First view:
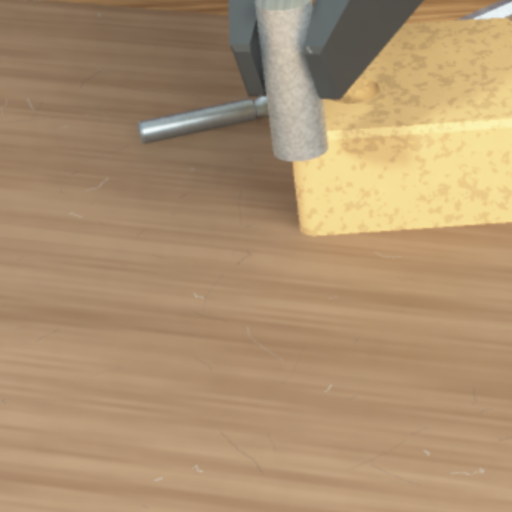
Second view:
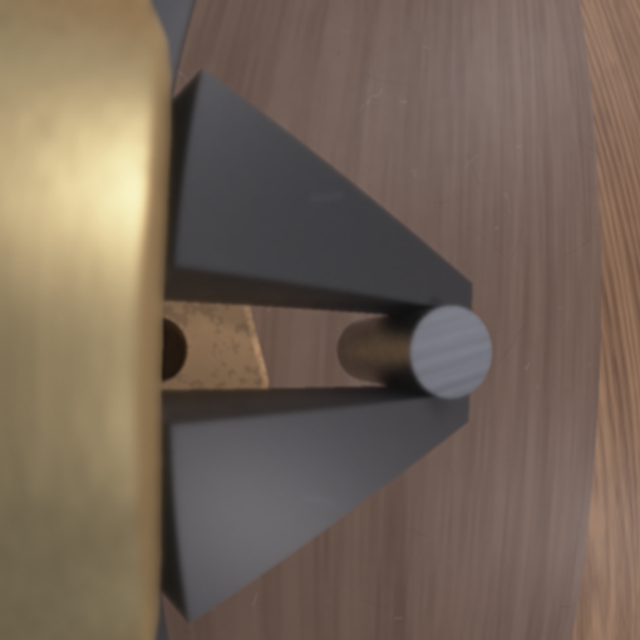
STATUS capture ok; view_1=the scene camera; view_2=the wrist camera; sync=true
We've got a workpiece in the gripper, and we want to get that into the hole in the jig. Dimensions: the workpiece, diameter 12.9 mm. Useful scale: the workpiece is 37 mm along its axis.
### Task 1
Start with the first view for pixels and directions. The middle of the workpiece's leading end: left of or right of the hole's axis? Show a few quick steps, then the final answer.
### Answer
Tip at (301, 149), hole at (353, 90)
Gap along the axis ≈ 7.5 mm
Pushed straight in, it lands at (304, 177)
Its miss has a component of 57.7 px left
Scale that way ≈ 4.15 px/mm
Offset = 57.7 / 4.15 = 13.9 mm
Answer: Left

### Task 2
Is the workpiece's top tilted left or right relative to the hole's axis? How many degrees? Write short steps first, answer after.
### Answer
Tip at (301, 149)
30 mm back along its center line: (286, 30)
If it were straight, that would be at (288, 34)
The difference has a component of 0.9 px left
At about 4.43 px/mm, that's 0.9 / 4.43 = 0.2 mm
Its top leans asin(0.2 / 30) = 0° that way
Answer: 0°

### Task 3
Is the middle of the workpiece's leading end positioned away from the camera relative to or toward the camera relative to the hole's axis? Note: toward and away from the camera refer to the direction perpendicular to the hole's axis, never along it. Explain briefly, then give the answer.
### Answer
Tip at (301, 149), hole at (353, 90)
Gap along the axis ≈ 7.5 mm
Pushed straight in, it lands at (304, 177)
Its miss has a component of 81.0 px toward the camera
Scale that way ≈ 2.0 px/mm
Offset = 81.0 / 2.0 = 40.5 mm
Answer: Toward

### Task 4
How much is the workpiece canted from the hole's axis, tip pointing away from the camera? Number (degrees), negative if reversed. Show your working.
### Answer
If it were straight, the workpiece would be seen about 61° from end-on
It's seen about 66° from end-on
Its top leans 66 - 61 = 5° away from the camera, so its tip points toward the camera
Answer: -5

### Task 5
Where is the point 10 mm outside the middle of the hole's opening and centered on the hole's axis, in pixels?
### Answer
(349, 55)

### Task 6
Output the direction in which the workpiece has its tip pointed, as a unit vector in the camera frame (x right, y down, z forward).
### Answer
[0.06, 0.89, 0.45]

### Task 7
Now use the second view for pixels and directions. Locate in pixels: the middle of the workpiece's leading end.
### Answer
(366, 349)

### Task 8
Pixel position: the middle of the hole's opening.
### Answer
(155, 349)

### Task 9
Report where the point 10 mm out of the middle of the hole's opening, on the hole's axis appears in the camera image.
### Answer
(154, 348)

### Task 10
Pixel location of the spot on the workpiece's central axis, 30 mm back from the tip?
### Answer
(429, 351)

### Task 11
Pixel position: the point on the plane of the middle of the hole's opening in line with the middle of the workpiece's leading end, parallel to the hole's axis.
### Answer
(353, 350)
